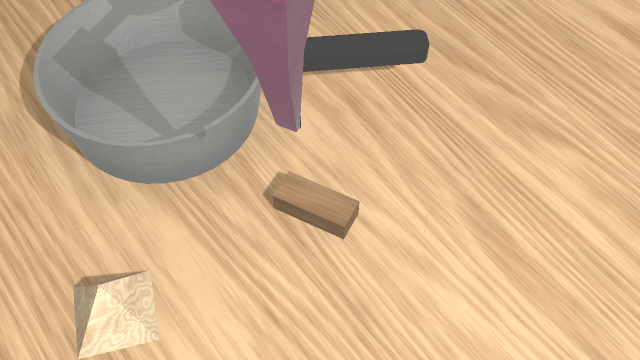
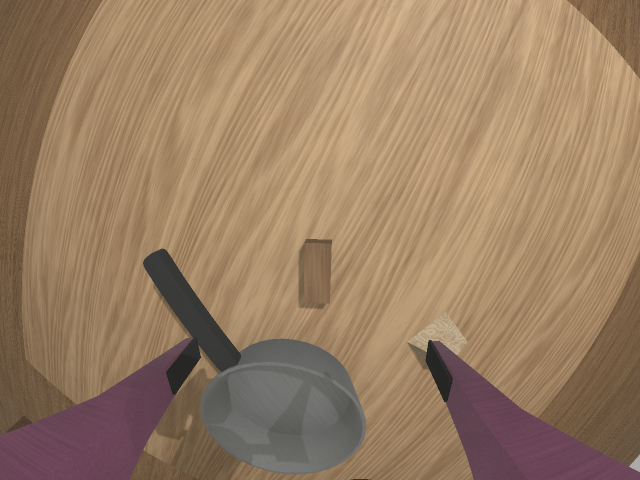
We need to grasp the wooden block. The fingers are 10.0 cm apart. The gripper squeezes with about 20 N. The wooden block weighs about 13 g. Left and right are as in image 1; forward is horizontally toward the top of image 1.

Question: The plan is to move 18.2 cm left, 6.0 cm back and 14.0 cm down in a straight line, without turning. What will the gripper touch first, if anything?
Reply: Nothing
